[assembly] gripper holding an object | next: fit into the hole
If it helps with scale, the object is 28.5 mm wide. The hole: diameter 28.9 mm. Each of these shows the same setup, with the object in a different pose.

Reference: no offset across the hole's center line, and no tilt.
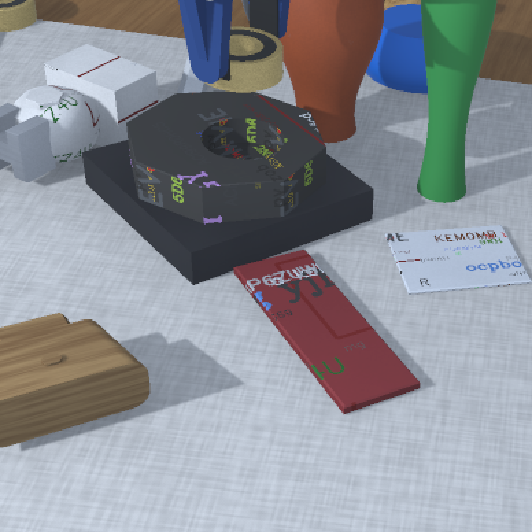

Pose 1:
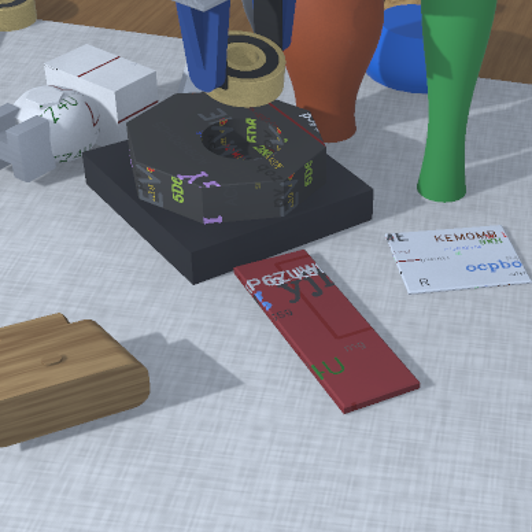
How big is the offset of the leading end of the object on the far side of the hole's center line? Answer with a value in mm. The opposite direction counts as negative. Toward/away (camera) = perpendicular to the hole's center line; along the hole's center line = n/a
-0.1

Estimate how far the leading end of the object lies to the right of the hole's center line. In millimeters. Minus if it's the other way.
0.1

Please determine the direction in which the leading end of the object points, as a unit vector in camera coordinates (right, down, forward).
[-0.20, 0.62, 0.76]

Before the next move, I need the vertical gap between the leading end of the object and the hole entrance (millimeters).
22.1 mm

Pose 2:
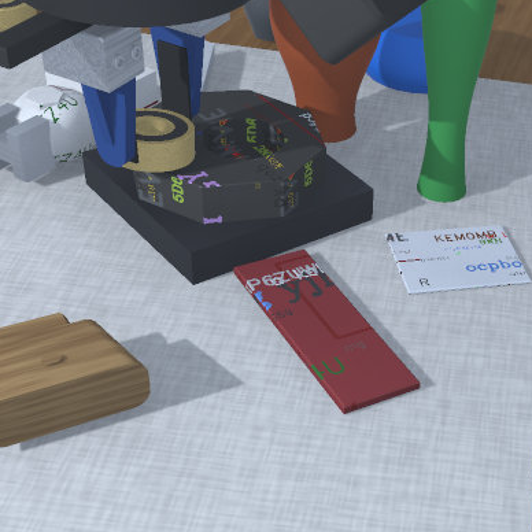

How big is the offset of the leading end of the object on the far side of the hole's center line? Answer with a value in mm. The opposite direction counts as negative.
-12.5

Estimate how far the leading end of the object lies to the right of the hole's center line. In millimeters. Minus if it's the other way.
-31.1

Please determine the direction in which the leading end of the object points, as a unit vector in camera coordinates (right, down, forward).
[-0.15, 0.80, 0.58]

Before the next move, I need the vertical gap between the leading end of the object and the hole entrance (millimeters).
2.0 mm

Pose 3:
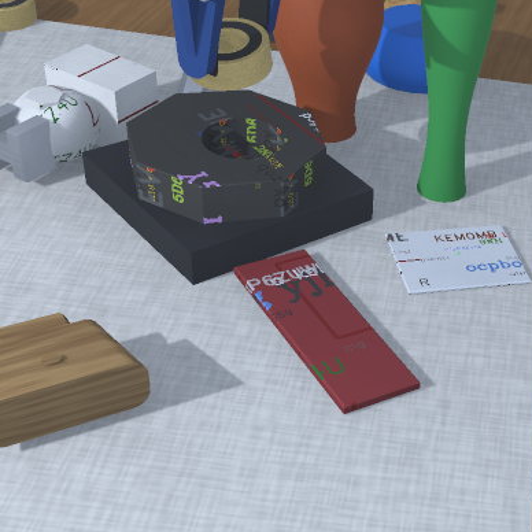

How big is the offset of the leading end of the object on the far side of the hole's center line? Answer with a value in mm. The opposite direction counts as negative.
3.4

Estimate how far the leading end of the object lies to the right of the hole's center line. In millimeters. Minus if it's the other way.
-3.4

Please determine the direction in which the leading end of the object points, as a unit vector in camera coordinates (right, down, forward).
[-0.01, 0.65, 0.76]

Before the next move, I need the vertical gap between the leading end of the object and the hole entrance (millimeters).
25.6 mm

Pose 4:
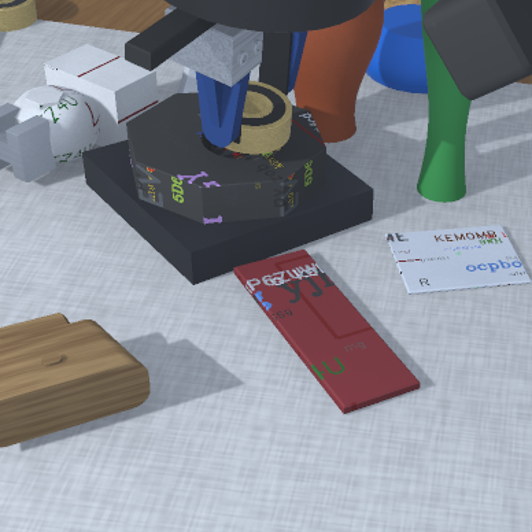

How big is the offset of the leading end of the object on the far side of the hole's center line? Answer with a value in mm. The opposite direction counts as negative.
-5.6

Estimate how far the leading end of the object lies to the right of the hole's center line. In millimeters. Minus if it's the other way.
2.0

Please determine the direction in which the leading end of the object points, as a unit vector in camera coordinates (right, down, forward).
[-0.20, 0.66, 0.73]

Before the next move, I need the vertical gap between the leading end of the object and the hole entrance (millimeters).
7.1 mm

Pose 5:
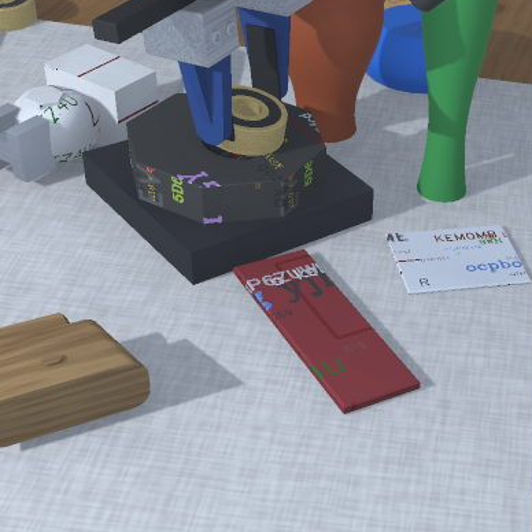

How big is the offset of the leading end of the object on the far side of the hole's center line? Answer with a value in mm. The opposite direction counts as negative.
0.1

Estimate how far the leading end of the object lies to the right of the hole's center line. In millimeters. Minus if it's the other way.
-0.1

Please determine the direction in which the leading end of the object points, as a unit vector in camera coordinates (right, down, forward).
[-0.27, 0.70, 0.66]

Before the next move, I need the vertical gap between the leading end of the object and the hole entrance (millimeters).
2.6 mm

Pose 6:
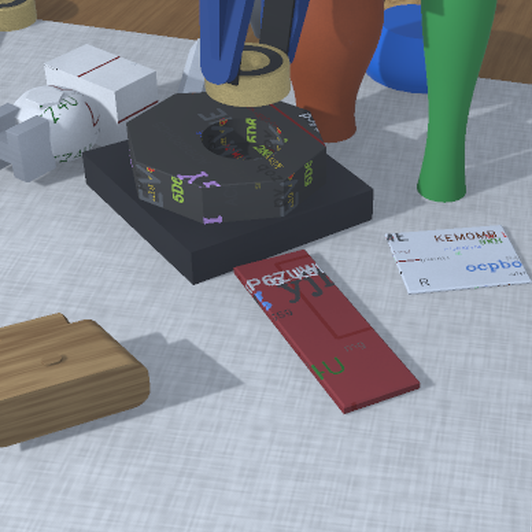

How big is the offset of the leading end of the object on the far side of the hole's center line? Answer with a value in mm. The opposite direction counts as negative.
-1.2

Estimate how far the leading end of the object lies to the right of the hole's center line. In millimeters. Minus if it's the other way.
2.3

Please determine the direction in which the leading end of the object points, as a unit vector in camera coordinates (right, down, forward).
[-0.08, 0.76, 0.64]

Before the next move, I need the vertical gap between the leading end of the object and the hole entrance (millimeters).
20.2 mm
